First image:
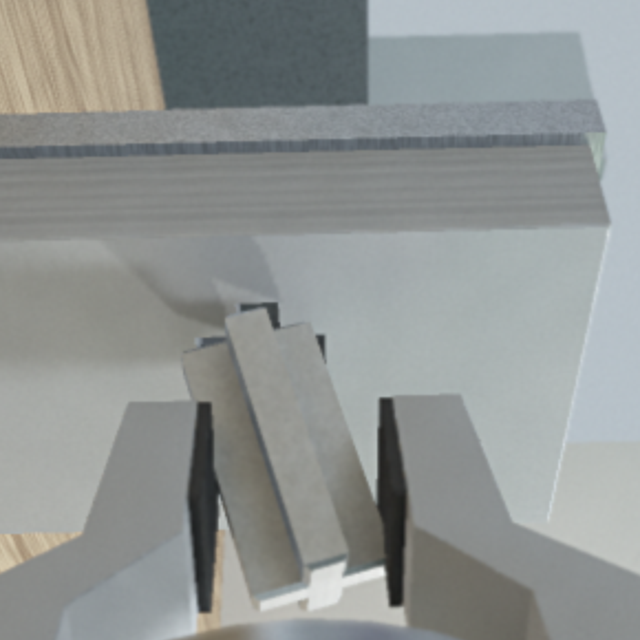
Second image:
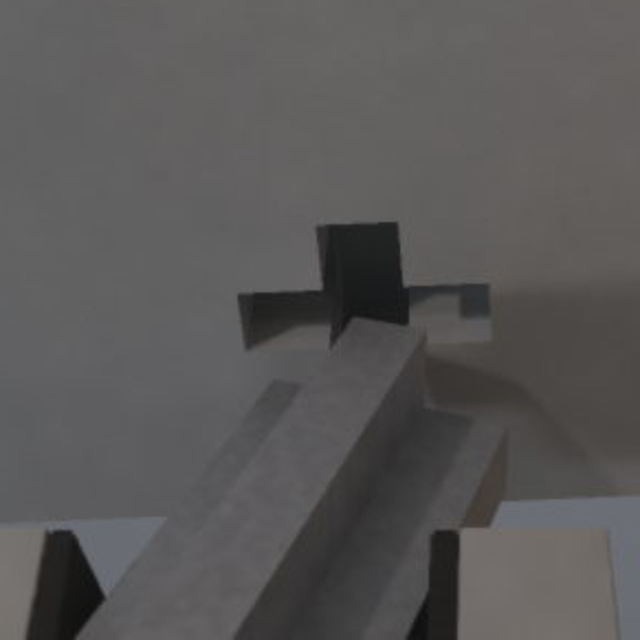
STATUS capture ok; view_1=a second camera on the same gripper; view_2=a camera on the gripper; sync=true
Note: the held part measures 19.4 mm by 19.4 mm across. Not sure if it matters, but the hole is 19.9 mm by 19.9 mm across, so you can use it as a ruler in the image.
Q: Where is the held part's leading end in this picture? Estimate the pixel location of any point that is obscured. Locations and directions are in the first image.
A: (244, 343)
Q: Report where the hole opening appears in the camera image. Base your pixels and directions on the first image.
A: (261, 350)
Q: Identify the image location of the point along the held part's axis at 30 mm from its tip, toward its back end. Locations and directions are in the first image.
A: (305, 527)
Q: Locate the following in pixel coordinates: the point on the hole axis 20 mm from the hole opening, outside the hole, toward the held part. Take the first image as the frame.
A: (257, 450)
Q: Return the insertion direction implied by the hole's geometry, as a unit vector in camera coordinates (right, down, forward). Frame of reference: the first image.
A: [-0.01, -0.76, 0.65]
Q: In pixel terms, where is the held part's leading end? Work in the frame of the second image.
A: (391, 428)
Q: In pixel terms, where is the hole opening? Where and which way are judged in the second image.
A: (365, 317)
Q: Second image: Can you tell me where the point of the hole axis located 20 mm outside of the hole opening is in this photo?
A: (352, 533)
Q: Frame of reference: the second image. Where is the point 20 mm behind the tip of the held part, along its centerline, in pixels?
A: (292, 593)
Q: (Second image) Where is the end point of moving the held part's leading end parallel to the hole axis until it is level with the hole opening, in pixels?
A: (393, 377)
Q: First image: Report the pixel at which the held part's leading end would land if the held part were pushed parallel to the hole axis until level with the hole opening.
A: (246, 318)
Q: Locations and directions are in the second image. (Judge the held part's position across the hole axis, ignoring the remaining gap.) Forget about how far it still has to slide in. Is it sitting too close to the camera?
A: No
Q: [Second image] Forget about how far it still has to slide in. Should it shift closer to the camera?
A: Yes
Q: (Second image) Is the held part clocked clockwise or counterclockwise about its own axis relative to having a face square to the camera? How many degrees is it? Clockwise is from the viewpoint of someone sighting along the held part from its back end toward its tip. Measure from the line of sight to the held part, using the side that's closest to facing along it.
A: Counterclockwise, 26°
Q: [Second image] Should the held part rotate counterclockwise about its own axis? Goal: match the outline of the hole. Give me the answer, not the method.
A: Yes
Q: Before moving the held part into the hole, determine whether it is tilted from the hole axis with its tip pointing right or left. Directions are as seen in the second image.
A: Right
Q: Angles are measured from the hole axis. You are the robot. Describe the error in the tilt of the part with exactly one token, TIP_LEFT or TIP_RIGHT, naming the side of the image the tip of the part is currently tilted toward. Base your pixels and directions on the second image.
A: TIP_RIGHT
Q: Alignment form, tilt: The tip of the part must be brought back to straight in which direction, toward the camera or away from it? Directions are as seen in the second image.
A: The tip must be brought back 15° toward the camera.
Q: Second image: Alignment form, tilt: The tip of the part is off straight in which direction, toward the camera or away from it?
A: The tip is off straight by 15° away from the camera.
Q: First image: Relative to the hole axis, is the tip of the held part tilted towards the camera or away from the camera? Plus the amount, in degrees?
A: Towards, 15°
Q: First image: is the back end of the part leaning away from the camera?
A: yes
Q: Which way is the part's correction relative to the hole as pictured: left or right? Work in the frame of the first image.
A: Right
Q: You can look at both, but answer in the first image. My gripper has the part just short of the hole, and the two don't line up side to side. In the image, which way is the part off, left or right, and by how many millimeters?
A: Left, 2.5 mm
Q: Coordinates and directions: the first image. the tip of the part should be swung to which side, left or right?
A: right
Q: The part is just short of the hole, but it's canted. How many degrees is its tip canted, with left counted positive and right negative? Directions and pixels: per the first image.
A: +18°
